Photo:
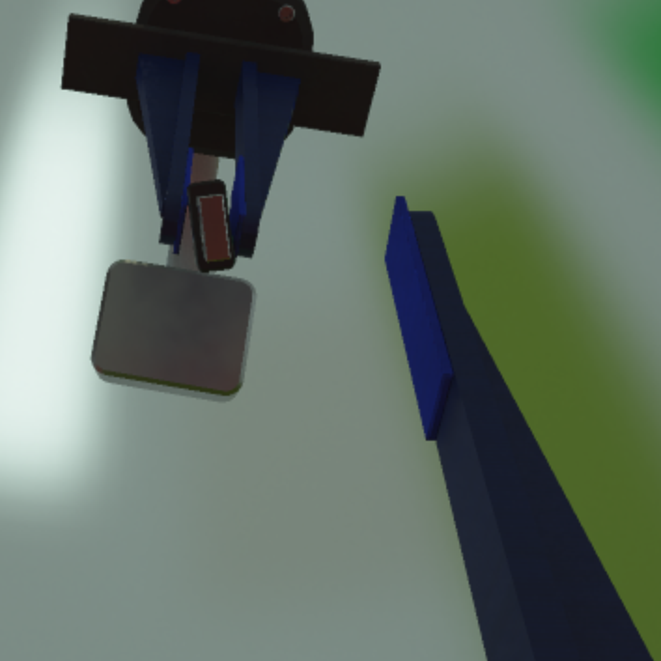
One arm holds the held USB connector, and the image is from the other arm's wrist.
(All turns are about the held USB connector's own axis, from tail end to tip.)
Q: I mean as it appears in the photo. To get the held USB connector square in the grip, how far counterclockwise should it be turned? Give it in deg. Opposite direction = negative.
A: -17
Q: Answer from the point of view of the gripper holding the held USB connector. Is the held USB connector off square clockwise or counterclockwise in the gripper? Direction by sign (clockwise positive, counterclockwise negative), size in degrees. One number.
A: 17
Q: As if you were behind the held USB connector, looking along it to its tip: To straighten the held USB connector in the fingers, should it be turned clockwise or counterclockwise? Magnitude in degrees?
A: counterclockwise, 17°
